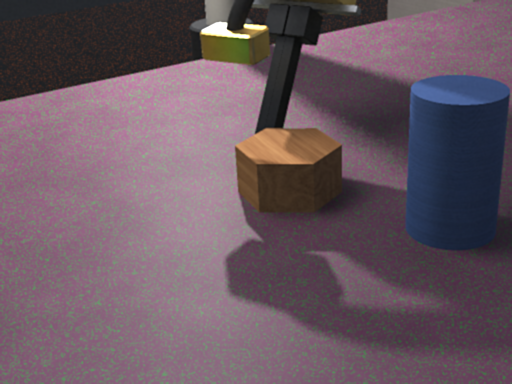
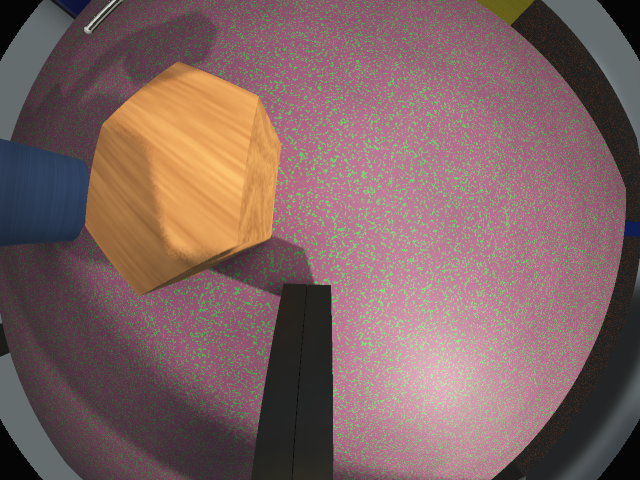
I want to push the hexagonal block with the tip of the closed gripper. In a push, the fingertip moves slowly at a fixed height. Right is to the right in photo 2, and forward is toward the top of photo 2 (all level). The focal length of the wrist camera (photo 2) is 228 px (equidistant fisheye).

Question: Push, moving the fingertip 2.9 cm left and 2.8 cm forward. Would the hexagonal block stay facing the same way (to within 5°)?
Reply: Yes.
